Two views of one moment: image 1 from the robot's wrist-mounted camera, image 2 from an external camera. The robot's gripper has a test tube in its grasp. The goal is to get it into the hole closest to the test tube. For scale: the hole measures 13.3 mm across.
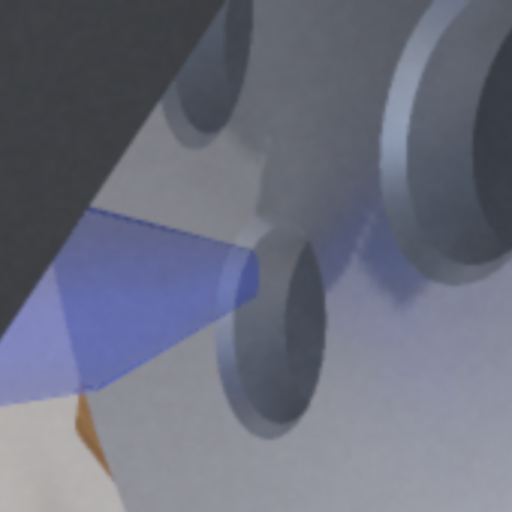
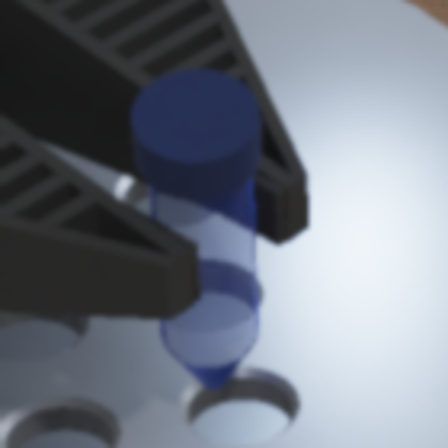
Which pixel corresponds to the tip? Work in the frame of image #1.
(252, 273)
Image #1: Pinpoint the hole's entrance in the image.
(265, 328)
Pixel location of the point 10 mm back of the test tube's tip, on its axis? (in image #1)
(102, 297)
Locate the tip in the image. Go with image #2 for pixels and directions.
(213, 380)
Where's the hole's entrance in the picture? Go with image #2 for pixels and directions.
(239, 405)
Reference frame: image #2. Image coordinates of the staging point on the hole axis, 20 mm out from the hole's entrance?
(234, 286)
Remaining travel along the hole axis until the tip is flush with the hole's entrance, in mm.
2.0 mm
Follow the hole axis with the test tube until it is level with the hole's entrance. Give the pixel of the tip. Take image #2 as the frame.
(214, 392)
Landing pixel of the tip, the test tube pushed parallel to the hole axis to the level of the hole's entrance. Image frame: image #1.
(280, 270)
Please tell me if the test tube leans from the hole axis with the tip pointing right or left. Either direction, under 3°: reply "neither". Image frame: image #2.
neither
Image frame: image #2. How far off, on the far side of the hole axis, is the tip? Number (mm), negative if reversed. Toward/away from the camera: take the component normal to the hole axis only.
2.8
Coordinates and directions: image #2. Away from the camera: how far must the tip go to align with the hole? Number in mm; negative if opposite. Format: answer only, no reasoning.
-2.8
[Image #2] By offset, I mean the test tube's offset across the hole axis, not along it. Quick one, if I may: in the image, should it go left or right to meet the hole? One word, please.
right
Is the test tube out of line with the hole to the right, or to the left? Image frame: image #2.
left
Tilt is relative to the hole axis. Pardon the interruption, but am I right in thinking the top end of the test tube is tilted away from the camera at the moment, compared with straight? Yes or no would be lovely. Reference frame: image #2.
No
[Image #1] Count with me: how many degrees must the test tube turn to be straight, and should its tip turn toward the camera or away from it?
12 degrees, away from the camera.
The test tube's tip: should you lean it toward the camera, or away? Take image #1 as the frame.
away
